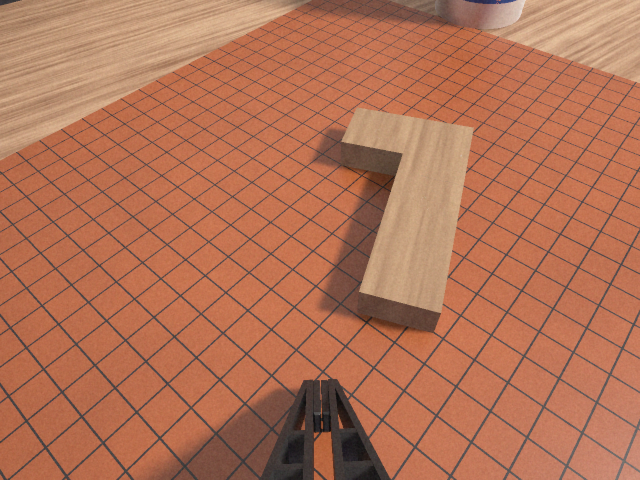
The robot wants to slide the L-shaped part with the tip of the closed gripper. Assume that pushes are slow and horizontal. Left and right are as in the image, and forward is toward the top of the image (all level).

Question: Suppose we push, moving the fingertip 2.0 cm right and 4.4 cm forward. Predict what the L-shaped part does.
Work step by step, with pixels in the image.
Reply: The push goes from (320, 388) to (376, 265).
In the image, it goes mostly up.
The center of mass is at (411, 192).
The push's line passes through the center of mass.
Pushing up, through the center of mass, slides it with almost no turn.
Answer: It slides along with almost no turn.

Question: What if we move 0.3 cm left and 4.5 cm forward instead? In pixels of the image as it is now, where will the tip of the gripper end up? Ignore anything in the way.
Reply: (311, 263)
